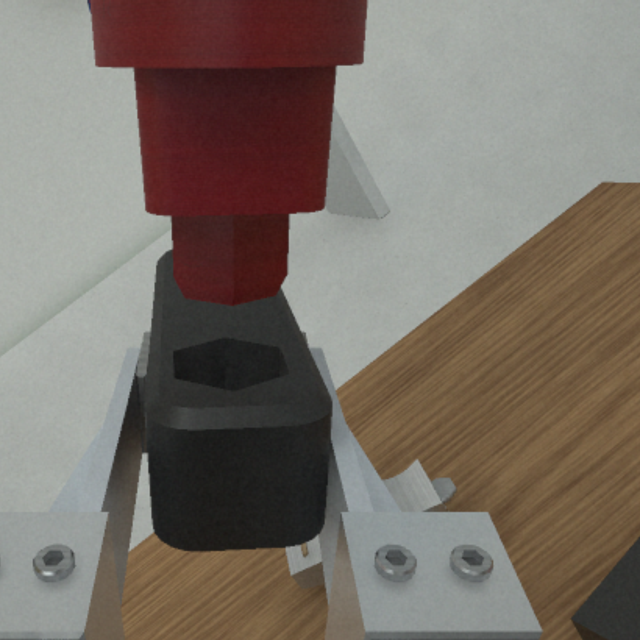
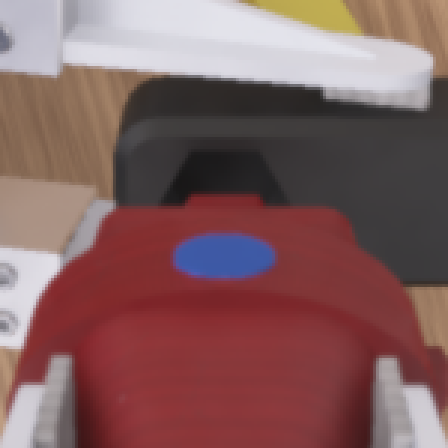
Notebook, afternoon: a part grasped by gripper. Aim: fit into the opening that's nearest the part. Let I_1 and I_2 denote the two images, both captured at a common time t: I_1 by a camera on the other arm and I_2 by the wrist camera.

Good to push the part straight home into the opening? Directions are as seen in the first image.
Yes. It's lined up and straight, so guide it straight in.
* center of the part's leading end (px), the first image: [228, 288]
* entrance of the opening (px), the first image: [229, 362]
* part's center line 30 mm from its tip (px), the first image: [227, 42]
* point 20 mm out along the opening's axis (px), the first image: [228, 222]
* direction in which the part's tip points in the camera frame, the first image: [0.01, 0.90, 0.43]
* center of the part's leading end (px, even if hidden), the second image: [224, 239]
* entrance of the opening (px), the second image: [224, 206]
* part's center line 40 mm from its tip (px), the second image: [223, 397]
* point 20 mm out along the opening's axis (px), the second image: [224, 269]
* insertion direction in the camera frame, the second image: [0.00, -0.53, 0.85]
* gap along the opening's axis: 11 mm
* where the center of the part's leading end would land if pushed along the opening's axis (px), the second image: [224, 206]
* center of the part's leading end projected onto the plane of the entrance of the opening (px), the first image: [229, 362]

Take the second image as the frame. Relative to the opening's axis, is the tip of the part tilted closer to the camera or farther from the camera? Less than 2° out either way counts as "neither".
neither
